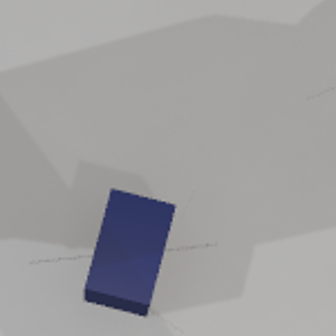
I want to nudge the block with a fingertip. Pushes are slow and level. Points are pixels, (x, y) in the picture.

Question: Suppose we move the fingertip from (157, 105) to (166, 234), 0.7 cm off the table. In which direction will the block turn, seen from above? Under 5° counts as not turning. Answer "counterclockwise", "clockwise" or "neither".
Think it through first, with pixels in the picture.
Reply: In the picture, it goes mostly down.
The center of mass is at (129, 253).
The push's line passes right of the center of mass.
Pushing down, right of the center of mass, turns it clockwise.
Answer: clockwise
